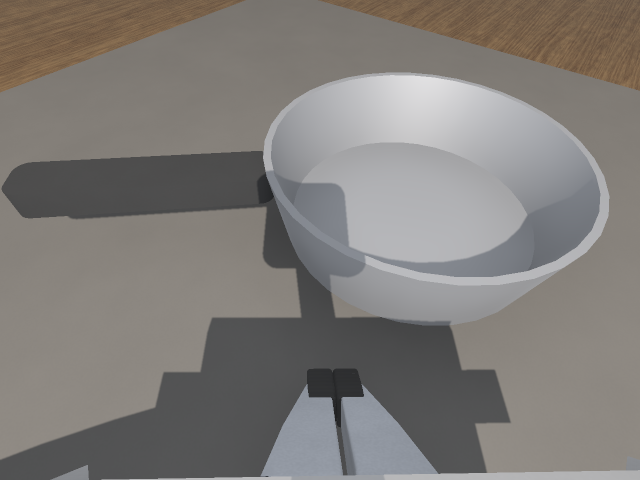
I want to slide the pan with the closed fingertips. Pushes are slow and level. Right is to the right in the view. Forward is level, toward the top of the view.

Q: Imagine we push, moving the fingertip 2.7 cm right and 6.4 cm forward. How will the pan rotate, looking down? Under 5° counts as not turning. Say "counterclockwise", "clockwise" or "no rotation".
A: no rotation

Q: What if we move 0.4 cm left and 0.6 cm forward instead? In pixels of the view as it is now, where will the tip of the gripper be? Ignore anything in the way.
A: (321, 365)

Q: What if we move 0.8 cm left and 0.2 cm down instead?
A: (311, 383)
